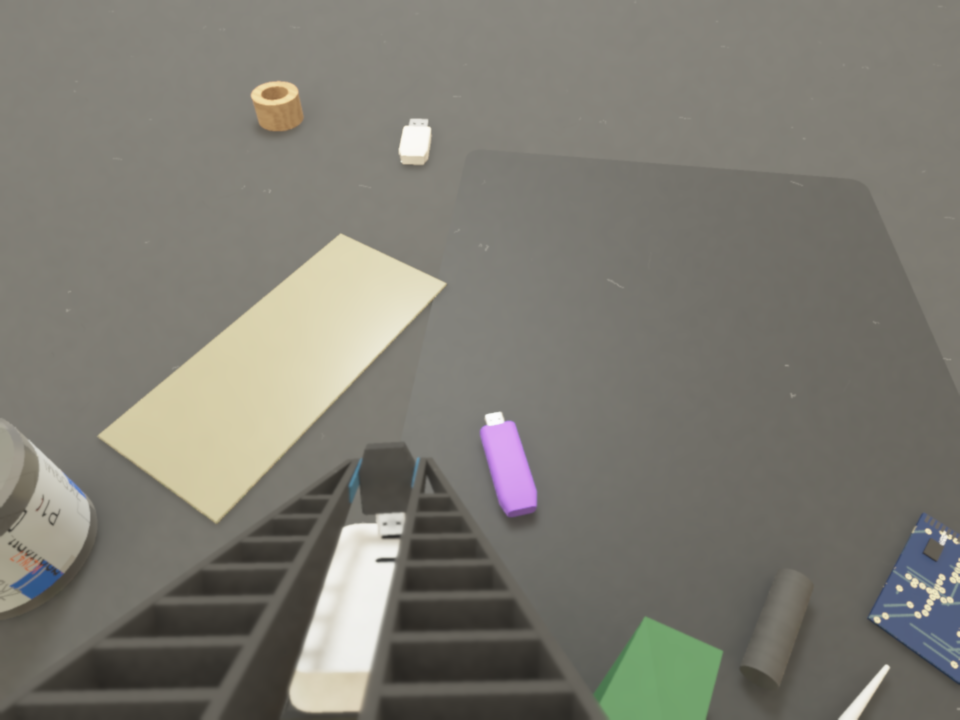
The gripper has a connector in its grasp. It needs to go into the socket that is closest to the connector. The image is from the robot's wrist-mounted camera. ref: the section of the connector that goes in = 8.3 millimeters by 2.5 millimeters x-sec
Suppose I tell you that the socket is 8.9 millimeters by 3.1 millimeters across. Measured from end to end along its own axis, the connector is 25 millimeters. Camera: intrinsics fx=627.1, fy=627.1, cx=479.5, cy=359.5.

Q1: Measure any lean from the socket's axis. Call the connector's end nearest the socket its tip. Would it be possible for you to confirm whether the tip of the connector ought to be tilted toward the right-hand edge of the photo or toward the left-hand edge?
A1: It ought to be tilted toward the left-hand edge.
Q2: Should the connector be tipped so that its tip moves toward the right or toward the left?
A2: Its tip should move toward the left.
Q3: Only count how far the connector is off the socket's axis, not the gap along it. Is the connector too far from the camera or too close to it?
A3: Too close to the camera, by 0.9 mm.
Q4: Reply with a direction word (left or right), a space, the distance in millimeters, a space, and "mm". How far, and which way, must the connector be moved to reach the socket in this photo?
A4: right 1.0 mm
